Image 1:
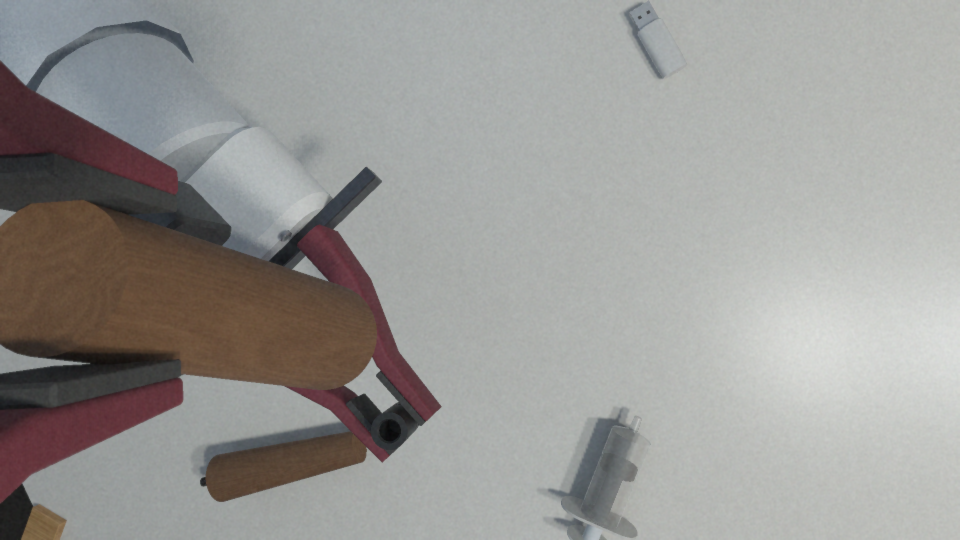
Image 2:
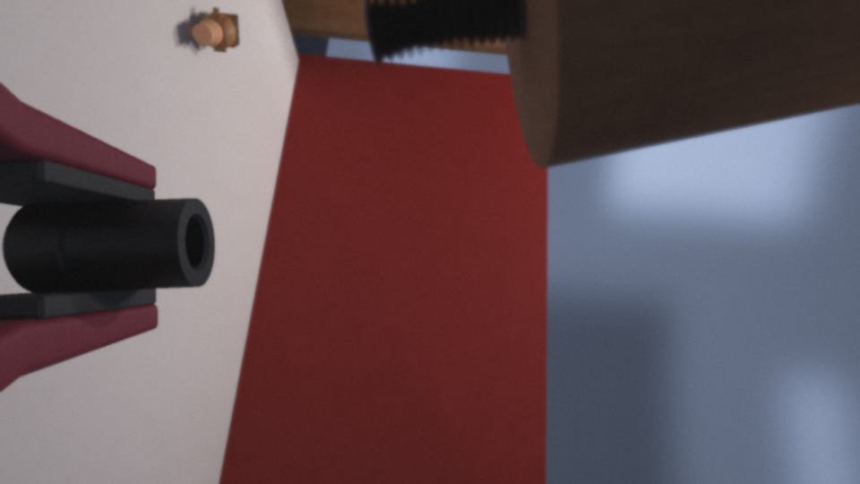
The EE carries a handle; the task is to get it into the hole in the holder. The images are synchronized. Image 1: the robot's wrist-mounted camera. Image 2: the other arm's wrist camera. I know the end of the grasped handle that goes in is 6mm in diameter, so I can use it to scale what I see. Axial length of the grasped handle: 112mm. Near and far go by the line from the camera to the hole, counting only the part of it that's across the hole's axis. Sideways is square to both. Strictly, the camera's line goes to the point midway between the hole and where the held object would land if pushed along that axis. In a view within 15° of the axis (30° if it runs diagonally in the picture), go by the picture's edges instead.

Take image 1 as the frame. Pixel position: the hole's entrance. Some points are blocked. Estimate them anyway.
(389, 431)
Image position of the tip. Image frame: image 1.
(340, 339)
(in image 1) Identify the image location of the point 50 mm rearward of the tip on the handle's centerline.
(270, 324)
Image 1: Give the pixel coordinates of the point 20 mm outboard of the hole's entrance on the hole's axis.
(373, 445)
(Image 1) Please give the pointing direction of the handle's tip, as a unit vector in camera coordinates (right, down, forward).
[0.08, 0.18, 0.98]
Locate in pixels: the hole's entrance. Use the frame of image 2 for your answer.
(197, 242)
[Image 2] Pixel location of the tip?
(370, 32)
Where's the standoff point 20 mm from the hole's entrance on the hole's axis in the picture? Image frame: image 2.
(334, 237)
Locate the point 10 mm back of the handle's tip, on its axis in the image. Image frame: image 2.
(477, 13)
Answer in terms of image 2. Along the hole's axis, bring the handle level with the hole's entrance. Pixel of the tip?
(59, 40)
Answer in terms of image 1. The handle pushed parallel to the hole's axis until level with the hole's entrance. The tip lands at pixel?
(367, 334)
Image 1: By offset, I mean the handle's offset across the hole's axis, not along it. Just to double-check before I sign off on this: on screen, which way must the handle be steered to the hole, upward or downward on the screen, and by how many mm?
Downward, 33 mm
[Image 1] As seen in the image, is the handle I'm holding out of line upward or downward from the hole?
upward
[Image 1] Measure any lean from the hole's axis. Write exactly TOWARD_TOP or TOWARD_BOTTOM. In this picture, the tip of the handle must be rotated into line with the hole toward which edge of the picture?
TOWARD_TOP
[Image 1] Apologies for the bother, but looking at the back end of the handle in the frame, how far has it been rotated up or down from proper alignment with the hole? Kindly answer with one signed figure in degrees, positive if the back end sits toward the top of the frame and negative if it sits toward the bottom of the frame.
+6°
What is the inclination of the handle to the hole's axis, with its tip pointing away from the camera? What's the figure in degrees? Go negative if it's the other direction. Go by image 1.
4
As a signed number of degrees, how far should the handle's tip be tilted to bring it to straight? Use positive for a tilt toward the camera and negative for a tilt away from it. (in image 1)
+4°
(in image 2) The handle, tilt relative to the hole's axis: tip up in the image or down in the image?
down
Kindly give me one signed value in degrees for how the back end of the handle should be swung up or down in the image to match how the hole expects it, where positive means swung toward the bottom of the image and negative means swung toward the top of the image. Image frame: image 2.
+7°
